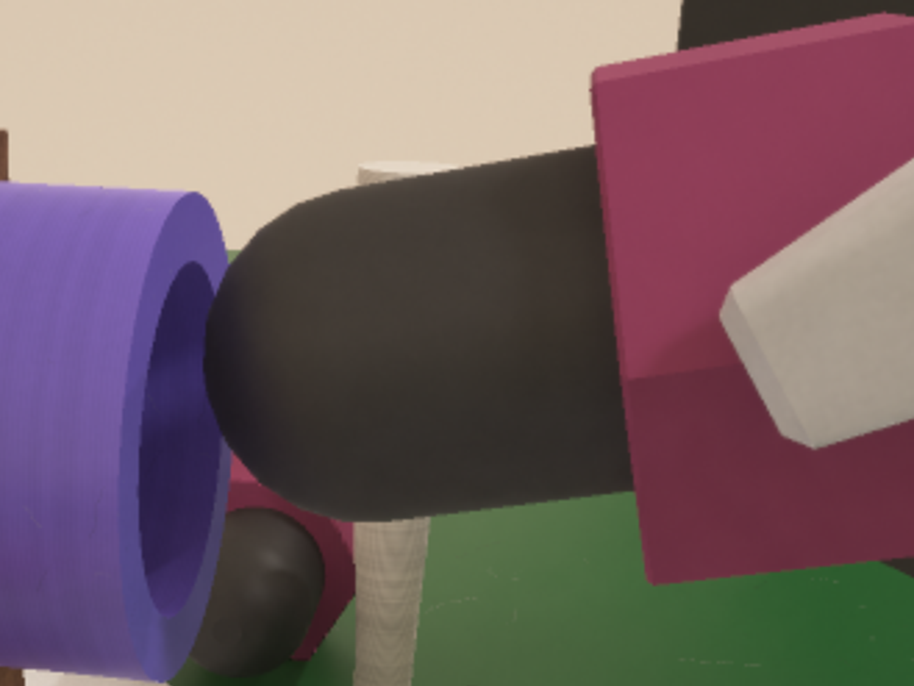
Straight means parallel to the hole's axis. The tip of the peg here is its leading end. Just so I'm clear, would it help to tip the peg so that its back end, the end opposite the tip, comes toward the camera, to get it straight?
No
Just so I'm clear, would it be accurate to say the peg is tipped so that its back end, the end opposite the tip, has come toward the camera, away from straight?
Yes
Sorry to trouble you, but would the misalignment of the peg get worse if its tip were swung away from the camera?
Yes
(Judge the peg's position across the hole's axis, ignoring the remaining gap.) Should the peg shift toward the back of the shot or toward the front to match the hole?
Toward the back
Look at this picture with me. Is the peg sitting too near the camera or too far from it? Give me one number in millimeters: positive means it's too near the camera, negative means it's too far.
+5.1 mm
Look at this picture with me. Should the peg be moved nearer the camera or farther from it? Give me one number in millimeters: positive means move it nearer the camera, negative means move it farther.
-5.1 mm
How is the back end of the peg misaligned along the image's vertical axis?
Tilted up
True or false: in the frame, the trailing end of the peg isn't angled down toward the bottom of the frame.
True
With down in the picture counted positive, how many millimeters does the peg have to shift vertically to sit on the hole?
5.8 mm
